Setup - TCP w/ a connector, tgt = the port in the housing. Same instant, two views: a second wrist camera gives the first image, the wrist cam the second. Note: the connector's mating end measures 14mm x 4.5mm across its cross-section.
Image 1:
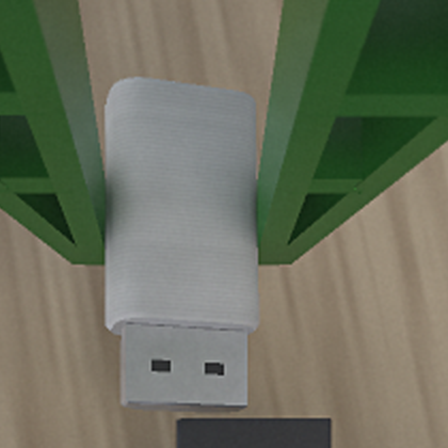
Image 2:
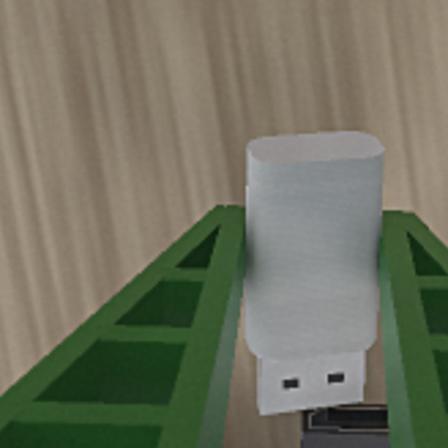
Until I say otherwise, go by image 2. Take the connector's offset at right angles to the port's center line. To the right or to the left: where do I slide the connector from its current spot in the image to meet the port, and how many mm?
To the right, 7.7 mm

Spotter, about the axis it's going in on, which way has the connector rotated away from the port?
Counterclockwise

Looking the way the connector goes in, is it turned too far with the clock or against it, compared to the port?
Against it

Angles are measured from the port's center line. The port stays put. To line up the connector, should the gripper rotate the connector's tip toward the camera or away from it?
Rotate the tip 2° toward the camera.

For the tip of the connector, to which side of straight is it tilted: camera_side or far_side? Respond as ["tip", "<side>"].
["tip", "far_side"]

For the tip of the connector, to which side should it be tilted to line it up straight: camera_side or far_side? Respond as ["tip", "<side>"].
["tip", "camera_side"]
